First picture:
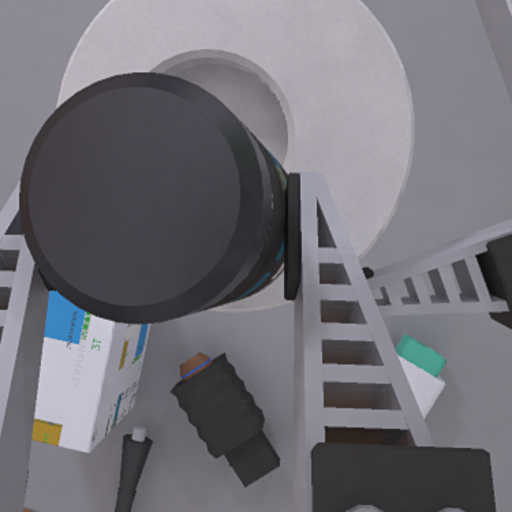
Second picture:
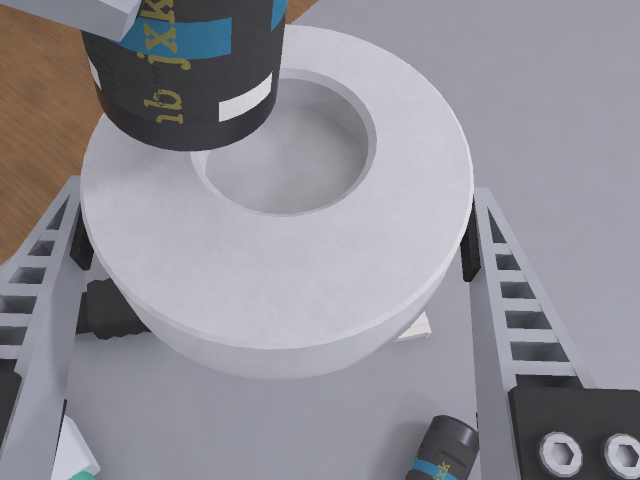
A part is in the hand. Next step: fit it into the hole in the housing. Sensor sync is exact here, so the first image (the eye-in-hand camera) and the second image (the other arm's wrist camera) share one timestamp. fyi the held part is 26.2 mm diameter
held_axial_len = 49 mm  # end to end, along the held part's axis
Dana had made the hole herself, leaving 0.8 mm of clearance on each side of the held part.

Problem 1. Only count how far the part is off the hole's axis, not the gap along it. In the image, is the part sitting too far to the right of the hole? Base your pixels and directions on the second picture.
No
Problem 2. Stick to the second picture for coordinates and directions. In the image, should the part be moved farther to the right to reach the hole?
Yes
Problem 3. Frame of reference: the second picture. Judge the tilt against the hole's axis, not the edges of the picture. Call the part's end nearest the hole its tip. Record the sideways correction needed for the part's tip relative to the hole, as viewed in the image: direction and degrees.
Right, 7.3°
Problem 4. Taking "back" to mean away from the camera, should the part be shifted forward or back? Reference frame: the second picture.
forward
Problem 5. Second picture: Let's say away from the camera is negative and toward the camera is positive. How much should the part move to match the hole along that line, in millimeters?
+4 mm
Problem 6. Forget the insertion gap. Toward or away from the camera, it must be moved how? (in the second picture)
Toward the camera
